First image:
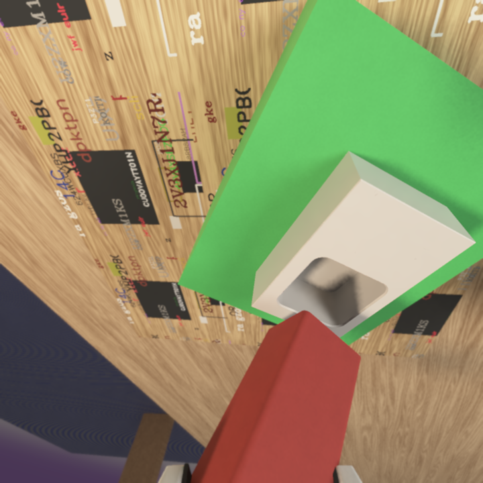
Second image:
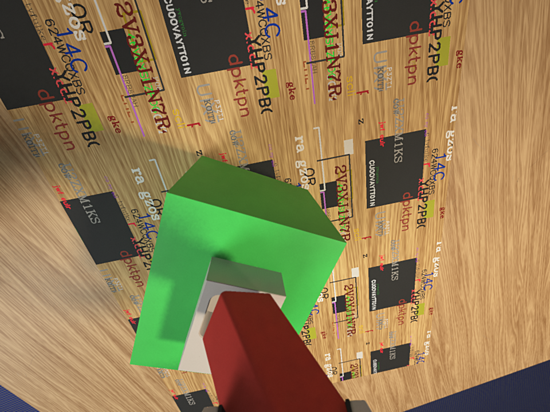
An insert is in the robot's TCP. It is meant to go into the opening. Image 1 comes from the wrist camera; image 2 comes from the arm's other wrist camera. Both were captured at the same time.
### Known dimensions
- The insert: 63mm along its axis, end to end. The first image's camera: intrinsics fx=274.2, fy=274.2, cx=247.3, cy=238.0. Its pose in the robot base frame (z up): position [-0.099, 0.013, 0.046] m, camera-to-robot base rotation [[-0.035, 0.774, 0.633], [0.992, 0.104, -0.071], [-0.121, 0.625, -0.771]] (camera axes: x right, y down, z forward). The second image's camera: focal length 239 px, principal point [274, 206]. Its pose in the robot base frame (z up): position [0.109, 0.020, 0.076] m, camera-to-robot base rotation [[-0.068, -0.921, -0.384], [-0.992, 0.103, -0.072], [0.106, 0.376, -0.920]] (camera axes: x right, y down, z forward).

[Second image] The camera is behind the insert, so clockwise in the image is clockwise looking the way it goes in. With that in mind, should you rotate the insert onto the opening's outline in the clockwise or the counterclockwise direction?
Rotate it in the counterclockwise direction.

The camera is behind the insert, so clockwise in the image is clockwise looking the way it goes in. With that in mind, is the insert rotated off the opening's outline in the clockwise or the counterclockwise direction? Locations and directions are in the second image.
It's rotated off in the clockwise direction.

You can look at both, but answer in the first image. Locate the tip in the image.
[310, 343]

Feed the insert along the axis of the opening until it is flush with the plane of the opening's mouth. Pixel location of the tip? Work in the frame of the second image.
[239, 298]

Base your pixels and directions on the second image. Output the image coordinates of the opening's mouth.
[233, 321]

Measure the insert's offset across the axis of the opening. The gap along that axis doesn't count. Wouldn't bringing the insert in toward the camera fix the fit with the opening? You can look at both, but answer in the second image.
No

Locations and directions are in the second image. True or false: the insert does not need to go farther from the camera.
False

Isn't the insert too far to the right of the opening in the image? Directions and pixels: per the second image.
Yes

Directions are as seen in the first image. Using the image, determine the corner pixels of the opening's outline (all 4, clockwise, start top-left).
[319, 254], [391, 288], [337, 328], [274, 302]

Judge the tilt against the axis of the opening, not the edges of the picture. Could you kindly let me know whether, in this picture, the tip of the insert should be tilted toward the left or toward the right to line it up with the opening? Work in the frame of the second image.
The tip should be tilted toward the right.

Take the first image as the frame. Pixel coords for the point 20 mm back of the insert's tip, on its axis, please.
[294, 386]

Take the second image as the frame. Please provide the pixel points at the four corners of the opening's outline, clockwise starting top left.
[212, 294], [269, 305], [251, 345], [198, 337]

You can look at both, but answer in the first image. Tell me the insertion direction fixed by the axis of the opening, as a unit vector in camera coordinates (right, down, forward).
[0.12, -0.63, 0.77]

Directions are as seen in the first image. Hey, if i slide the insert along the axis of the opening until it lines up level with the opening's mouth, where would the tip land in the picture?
[309, 318]

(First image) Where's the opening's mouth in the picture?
[329, 296]

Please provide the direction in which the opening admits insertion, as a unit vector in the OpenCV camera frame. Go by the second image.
[-0.11, -0.38, 0.92]

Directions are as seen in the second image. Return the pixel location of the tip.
[238, 316]

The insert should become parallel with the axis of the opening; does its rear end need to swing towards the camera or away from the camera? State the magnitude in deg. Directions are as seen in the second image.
3° away

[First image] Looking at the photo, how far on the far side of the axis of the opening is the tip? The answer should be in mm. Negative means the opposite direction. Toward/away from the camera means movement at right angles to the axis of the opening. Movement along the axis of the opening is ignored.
14.9

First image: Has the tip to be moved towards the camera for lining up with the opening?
Yes

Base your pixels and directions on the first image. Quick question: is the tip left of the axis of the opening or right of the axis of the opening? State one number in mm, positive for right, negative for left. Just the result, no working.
-9.5

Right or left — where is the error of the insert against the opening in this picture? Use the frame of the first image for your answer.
Left
